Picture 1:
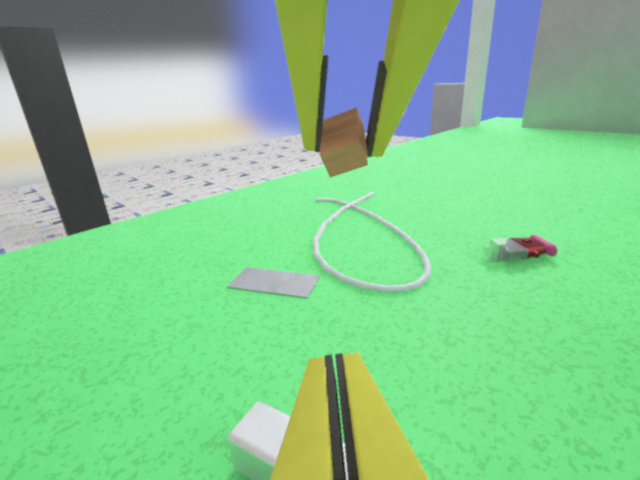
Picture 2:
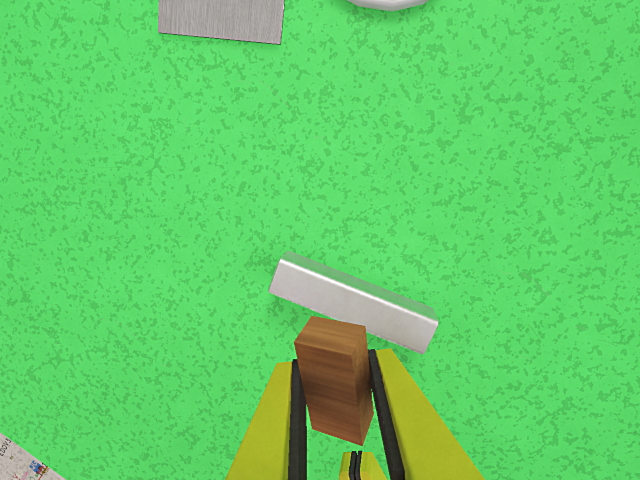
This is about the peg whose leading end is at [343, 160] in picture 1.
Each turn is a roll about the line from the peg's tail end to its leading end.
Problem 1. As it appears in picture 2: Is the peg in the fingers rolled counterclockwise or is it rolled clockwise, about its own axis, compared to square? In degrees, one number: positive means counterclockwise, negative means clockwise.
-26.8
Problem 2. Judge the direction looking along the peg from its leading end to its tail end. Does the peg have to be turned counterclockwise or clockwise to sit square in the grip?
clockwise
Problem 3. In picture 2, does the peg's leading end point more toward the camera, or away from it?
away
